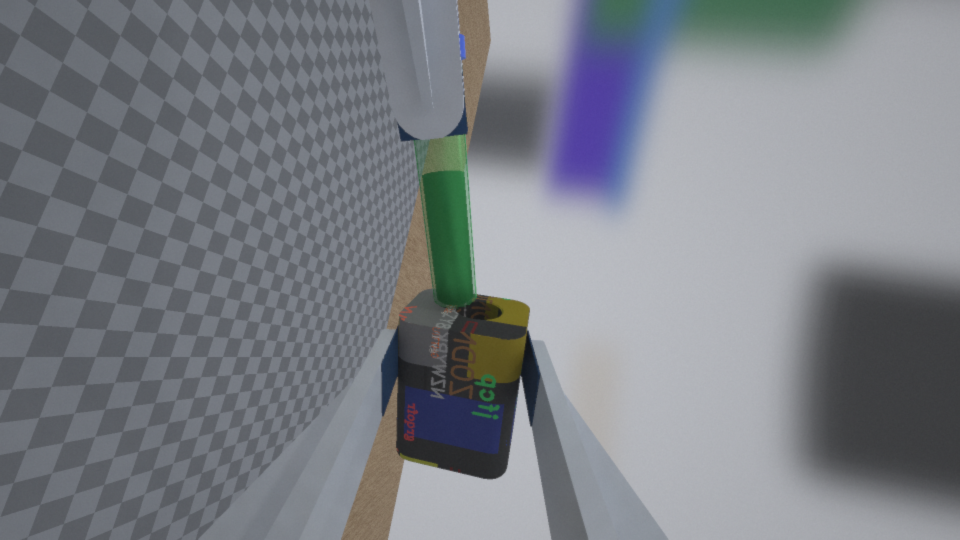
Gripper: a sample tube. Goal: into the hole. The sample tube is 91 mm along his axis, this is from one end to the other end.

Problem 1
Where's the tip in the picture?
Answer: (455, 298)

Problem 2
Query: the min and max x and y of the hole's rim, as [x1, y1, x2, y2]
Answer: [455, 300, 502, 319]

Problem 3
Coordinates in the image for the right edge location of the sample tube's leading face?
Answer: (474, 297)

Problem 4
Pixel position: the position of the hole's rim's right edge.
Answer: (502, 311)

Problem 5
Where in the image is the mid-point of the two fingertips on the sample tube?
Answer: (436, 135)

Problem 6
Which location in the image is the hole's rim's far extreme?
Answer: (478, 300)

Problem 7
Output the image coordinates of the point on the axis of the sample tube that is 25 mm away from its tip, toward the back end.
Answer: (449, 241)

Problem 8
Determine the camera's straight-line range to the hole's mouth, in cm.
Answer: 15.1 cm

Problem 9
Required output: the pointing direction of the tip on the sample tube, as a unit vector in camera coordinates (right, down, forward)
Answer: [0.06, 0.90, 0.43]

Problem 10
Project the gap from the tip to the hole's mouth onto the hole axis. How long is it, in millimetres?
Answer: 2.6 mm

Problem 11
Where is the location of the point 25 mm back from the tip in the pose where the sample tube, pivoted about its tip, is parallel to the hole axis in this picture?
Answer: (459, 239)

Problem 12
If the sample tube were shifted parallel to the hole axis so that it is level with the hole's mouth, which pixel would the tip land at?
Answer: (455, 304)

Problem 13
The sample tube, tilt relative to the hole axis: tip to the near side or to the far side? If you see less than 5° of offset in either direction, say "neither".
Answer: Far side

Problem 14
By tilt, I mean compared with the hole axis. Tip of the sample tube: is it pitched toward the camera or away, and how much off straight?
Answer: Away, 7°

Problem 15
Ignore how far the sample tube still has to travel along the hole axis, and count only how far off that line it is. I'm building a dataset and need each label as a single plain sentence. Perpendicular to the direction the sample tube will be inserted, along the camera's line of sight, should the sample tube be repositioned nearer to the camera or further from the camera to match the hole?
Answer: It should be repositioned nearer to the camera.

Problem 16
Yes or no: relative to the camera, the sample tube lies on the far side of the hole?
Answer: Yes

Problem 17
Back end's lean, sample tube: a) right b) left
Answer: b

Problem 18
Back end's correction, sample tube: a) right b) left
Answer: a

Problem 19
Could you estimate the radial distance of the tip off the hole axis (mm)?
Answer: 10.2
